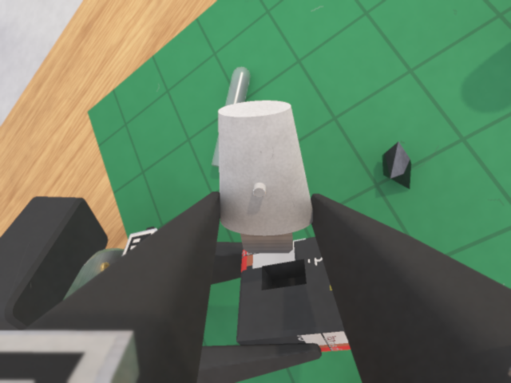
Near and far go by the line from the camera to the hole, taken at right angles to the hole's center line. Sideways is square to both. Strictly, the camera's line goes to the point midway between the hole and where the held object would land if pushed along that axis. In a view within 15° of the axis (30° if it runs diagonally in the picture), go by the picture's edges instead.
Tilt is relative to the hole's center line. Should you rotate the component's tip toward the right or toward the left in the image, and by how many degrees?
Toward the right, 16°
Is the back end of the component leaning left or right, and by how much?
Right, 16°
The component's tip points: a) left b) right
a
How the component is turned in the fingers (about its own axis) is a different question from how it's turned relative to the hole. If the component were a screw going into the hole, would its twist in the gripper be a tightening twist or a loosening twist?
It would be a tightening twist of 6 degrees.
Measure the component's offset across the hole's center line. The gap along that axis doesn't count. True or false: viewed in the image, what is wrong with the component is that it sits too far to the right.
True
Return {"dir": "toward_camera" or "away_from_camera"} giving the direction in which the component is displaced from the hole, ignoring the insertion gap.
{"dir": "away_from_camera"}
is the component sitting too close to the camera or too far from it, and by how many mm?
too far from the camera, 2 mm
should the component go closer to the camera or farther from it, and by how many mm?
closer to the camera, 2 mm
